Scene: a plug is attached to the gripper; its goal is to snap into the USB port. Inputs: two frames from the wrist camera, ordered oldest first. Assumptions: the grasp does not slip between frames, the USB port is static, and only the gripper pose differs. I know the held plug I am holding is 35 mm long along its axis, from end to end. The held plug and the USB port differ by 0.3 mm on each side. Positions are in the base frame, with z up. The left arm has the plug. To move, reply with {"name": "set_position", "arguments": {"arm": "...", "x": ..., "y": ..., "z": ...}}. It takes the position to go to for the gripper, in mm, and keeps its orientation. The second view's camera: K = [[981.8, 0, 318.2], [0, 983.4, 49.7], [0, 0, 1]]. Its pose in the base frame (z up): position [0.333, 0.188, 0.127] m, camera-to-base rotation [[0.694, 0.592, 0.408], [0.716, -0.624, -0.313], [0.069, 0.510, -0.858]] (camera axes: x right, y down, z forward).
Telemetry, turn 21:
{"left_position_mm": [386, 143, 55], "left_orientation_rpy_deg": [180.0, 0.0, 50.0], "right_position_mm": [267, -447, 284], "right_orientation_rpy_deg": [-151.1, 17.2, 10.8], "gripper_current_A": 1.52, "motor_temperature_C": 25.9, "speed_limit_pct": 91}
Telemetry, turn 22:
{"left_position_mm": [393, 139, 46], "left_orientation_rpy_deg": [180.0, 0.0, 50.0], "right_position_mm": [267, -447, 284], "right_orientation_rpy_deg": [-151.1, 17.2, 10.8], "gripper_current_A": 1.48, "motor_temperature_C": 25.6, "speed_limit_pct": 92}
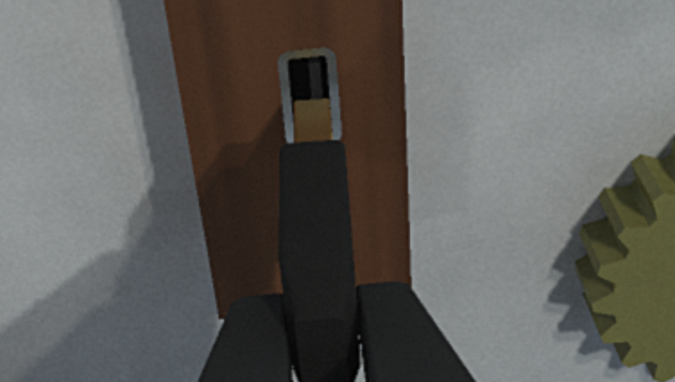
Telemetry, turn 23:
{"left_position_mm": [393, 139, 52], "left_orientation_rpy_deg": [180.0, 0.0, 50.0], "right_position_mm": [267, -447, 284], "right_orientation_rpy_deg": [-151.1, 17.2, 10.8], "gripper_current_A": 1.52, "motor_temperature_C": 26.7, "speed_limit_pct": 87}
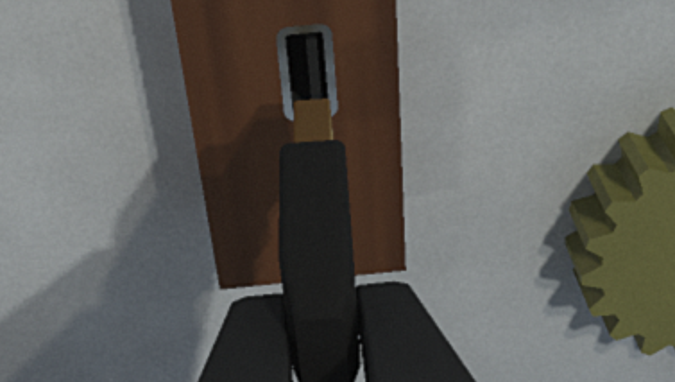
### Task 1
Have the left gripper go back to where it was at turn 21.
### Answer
{"name": "set_position", "arguments": {"arm": "left", "x": 386, "y": 143, "z": 55}}

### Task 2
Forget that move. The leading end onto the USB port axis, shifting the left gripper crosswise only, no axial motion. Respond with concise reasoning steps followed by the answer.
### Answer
Now at [393, 139, 52]
Move by [-3, 2, 0]
x: 393 - 3 = 390
y: 139 + 2 = 141
z: 52 + 0 = 52
So: {"name": "set_position", "arguments": {"arm": "left", "x": 390, "y": 141, "z": 52}}

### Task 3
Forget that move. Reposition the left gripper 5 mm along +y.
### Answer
{"name": "set_position", "arguments": {"arm": "left", "x": 393, "y": 144, "z": 52}}
